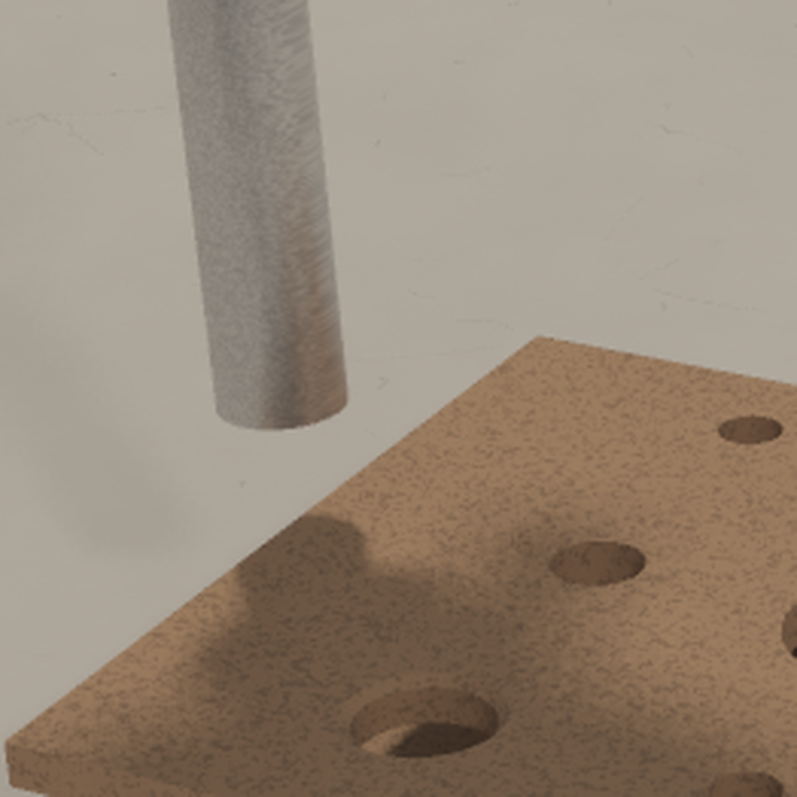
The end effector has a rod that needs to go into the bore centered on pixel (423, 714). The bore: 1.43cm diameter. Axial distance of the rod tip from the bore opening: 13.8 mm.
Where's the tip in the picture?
(282, 402)
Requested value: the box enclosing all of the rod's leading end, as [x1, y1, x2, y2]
[215, 376, 348, 430]
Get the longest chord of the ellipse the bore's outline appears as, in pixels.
150 px
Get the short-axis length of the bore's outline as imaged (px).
72 px
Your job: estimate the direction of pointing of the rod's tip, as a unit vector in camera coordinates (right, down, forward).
[0.04, 0.87, 0.49]
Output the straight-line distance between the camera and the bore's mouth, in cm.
38.3 cm
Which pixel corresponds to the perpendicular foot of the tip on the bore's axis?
(413, 586)
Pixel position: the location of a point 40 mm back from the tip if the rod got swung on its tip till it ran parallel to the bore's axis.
(247, 30)
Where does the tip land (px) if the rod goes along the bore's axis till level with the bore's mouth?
(293, 523)
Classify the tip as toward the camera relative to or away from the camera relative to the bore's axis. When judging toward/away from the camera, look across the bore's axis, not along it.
Away
